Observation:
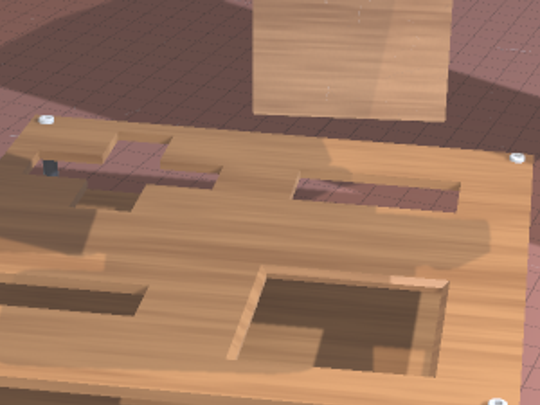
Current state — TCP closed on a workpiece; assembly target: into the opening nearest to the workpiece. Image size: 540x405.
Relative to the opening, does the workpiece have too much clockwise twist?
No.
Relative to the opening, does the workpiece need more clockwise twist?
Yes.
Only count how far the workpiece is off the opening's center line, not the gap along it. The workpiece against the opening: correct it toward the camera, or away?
toward the camera
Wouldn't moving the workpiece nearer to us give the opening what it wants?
Yes
